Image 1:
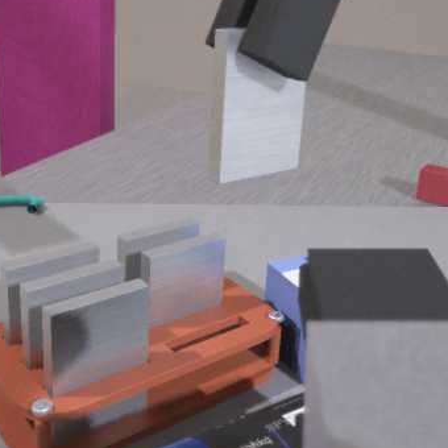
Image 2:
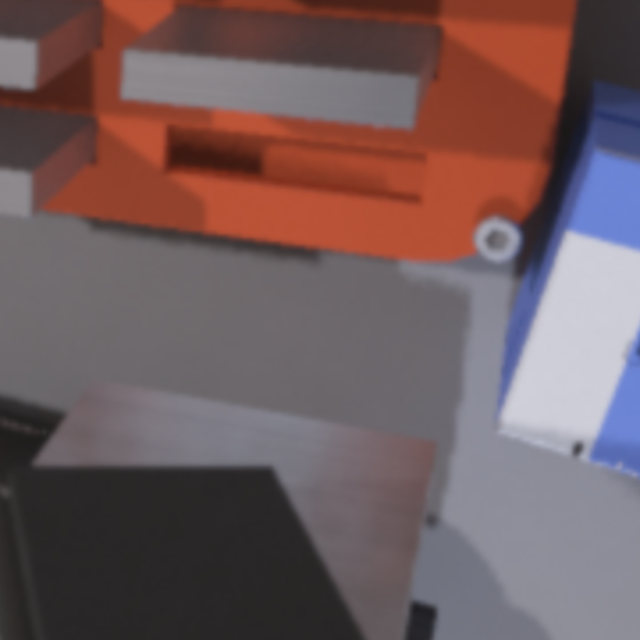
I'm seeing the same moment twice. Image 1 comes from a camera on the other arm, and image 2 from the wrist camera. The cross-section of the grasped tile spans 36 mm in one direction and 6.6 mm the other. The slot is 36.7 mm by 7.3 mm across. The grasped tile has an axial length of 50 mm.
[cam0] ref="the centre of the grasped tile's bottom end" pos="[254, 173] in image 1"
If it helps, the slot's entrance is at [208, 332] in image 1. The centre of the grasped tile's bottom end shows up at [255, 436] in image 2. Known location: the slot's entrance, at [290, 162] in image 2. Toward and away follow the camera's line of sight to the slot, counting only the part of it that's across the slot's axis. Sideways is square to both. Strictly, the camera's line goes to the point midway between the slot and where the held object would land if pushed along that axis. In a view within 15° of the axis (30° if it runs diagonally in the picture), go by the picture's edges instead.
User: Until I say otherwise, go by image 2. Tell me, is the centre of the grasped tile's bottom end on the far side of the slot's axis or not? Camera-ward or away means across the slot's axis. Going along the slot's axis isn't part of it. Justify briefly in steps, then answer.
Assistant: Image 2: leading end at [255, 436], slot at [290, 162]
Image 1: leading end at [254, 173], slot at [208, 332]
Let g be the gap along the axis, d the offset away from image 2's camera, and s the offset to the right in image 2
s ≈ 11.3 mm
In image 2 it looks 27.0 mm out along the axis: 0.31 g + 0.95 d - 0.08 s = 27.0
In image 1 it looks 55.1 mm out along the axis: 0.85 g - 0.5 d + 0.17 s = 55.1
Solving: g = 67.0 mm, d = 7.5 mm
So: yes
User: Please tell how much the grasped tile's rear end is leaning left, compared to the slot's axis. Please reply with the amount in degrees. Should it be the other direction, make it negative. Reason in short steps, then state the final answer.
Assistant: Leading end at [255, 436]
10 mm back along its center line: [237, 477]
If it were straight, that would be at [237, 477]
The difference has a component of 0.0 px left
At about 10.33 px/mm, that's 0.0 / 10.33 = 0.0 mm
Its rear end leans asin(0.0 / 10) = 0° that way
So: 0
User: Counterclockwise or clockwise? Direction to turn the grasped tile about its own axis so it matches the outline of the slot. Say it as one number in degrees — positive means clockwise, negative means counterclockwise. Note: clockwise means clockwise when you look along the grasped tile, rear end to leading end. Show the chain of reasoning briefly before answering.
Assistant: Across its leading end, its midline runs from [92, 405] to [433, 469]
Matched to the slot, that would run from [92, 405] to [433, 469]
So it's rolled about 0°
So: 0
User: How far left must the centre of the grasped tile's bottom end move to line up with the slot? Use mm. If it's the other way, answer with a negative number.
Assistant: 11.3
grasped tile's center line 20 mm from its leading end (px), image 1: [258, 118]
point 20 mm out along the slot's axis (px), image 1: [211, 286]
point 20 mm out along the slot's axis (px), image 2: [266, 202]
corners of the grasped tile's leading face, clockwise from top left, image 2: [93, 378], [437, 440], [429, 498], [90, 431]
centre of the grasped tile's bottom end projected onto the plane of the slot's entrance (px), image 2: [340, 241]
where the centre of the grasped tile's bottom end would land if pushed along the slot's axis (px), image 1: [242, 338]
